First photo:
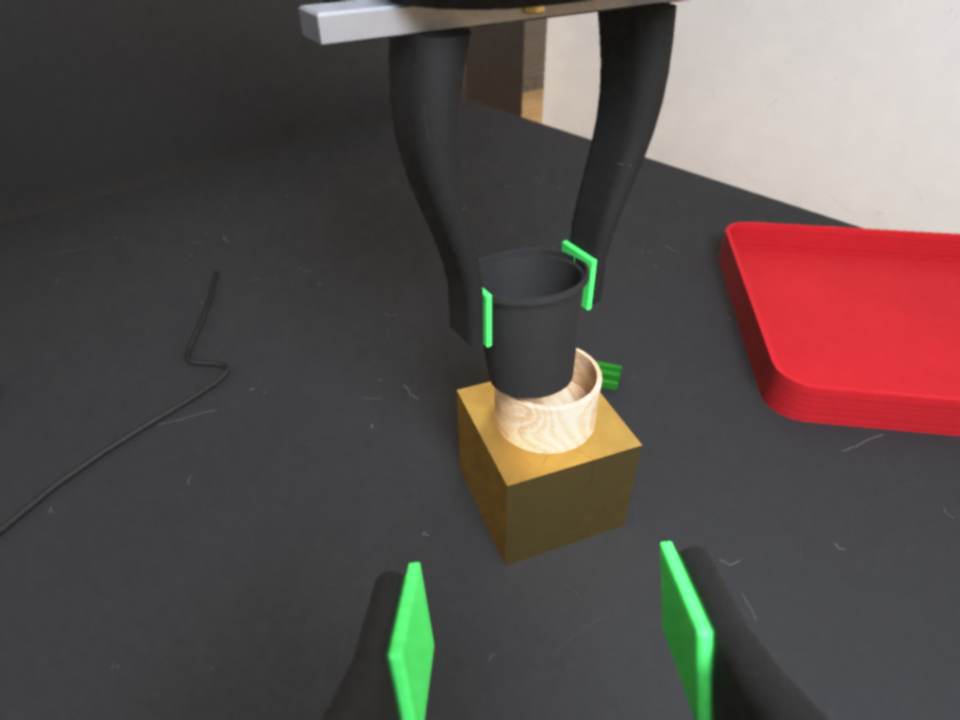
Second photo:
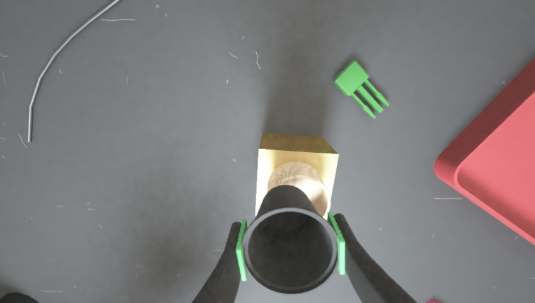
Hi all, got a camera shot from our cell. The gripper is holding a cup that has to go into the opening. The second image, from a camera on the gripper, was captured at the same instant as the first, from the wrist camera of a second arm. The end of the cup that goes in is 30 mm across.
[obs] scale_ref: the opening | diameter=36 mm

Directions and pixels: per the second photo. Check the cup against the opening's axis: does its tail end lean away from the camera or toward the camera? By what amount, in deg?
8° toward
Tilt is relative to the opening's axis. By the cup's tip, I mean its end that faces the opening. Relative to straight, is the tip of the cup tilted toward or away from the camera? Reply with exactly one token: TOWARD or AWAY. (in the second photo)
AWAY
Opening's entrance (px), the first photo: [548, 372]
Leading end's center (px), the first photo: [530, 374]
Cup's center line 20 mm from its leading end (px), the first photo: [528, 325]
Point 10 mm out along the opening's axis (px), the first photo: [549, 350]
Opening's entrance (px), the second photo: [298, 204]
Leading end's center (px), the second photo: [285, 208]
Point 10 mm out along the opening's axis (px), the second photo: [300, 214]
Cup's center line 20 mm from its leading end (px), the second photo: [287, 226]
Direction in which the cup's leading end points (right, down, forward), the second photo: [0.04, -0.19, 0.98]
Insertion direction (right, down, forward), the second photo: [0.03, -0.31, 0.95]
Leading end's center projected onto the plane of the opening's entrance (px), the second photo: [285, 206]
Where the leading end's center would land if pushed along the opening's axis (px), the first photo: [530, 379]
